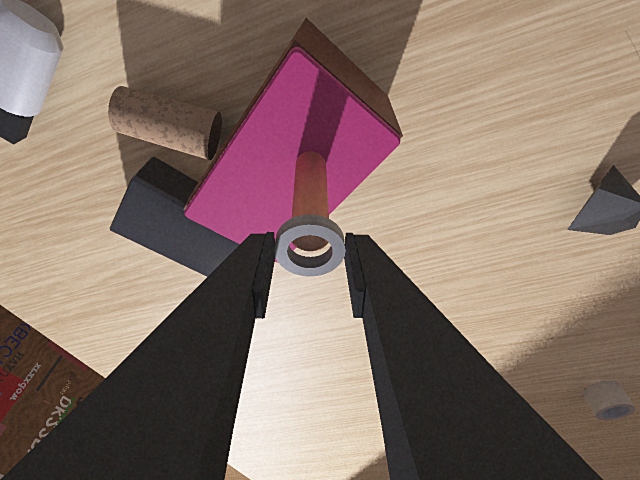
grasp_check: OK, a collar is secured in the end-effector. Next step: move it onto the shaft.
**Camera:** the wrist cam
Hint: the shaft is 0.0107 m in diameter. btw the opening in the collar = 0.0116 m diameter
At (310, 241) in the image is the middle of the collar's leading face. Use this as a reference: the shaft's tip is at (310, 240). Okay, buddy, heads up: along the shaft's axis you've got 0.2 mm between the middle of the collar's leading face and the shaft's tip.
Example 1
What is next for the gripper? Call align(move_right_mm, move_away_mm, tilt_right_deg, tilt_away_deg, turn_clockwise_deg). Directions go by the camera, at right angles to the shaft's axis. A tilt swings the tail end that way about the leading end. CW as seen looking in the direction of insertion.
align(0.0, -0.2, 0, 0, 0)
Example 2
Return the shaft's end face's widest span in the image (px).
30 px
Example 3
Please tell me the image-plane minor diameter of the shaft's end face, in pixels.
23 px
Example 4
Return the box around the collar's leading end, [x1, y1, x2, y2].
[275, 213, 344, 265]
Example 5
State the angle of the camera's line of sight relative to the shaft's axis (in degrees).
41.3°
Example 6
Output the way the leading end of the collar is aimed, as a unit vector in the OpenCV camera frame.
[-0.04, -0.67, 0.74]
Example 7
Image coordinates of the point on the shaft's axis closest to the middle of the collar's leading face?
(310, 240)
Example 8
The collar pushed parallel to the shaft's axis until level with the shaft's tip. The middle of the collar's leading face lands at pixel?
(310, 240)
